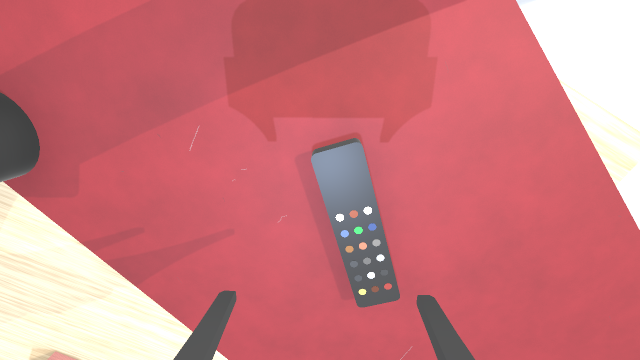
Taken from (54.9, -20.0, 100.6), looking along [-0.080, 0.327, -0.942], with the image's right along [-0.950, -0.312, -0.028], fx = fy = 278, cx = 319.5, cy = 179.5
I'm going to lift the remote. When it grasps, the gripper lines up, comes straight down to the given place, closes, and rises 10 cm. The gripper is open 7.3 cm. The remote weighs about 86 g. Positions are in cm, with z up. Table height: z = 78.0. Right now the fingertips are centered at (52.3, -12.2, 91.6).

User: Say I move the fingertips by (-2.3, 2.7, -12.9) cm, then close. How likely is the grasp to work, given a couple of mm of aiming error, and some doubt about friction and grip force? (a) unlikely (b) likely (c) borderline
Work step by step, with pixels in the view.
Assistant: Open fingertips: (300, 219) and (383, 220)
Their height above the table: 0.7 cm
Way in: clear.
The fingers overlap it by 1.0 cm from their tips.
Width at the pads: 4.5 cm
Once gripped, the pads press on it about 20° from head-on.
Weight: about 86 g
Center of mass: (358, 229), 0.8 cm horizontally from the middle of where it's gripped
The pads can hold that.
Answer: b

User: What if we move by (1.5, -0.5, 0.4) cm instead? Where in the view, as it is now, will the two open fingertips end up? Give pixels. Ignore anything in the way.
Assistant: (198, 283) and (389, 287)

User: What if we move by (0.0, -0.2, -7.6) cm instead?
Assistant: (272, 209) and (383, 211)
